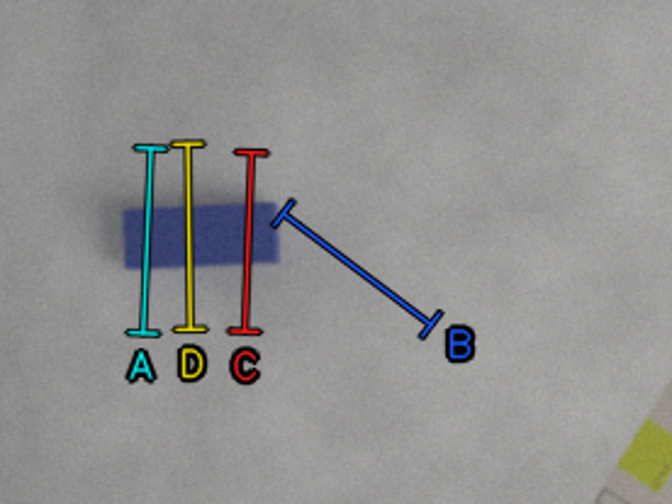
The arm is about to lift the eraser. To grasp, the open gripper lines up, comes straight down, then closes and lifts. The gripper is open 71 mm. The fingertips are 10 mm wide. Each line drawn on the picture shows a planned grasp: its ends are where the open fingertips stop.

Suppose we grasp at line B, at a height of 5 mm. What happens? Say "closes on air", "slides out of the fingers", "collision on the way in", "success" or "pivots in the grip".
collision on the way in
